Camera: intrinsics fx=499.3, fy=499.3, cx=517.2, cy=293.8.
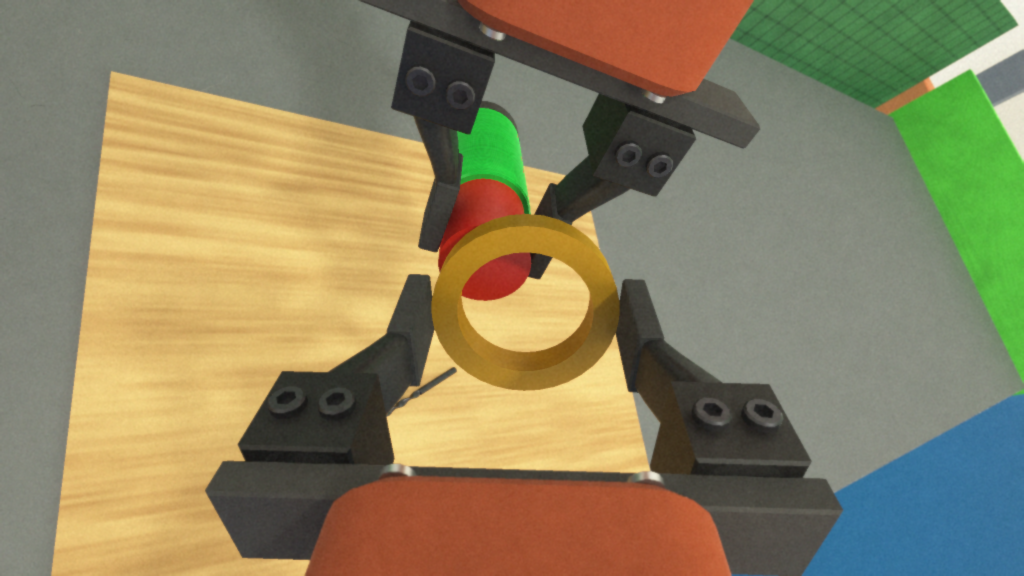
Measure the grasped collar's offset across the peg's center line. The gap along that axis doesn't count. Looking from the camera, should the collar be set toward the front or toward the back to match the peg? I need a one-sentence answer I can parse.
It should be set toward the front.

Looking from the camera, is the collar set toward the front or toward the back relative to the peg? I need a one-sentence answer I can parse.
It is set toward the back.

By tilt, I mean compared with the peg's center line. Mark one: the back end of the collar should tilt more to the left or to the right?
right

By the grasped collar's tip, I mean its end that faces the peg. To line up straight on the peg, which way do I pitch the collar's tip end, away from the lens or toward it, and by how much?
Toward the lens, 12°

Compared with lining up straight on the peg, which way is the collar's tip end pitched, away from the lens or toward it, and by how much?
Away from the lens, 12°

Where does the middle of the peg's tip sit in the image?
[484, 265]

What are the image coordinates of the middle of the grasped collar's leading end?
[525, 298]

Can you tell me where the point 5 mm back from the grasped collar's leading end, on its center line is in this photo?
[525, 307]

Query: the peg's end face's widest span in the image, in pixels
93 px

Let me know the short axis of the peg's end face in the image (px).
75 px

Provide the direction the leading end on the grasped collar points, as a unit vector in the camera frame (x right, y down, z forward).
[0.02, -0.46, 0.89]

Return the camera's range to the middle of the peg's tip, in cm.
13.4 cm

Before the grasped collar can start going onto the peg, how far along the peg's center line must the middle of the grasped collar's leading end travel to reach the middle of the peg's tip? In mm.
7 mm

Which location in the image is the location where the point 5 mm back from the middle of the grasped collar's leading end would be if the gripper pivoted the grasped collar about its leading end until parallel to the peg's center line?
[526, 310]

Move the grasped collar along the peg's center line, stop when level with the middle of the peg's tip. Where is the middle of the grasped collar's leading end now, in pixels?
[523, 281]
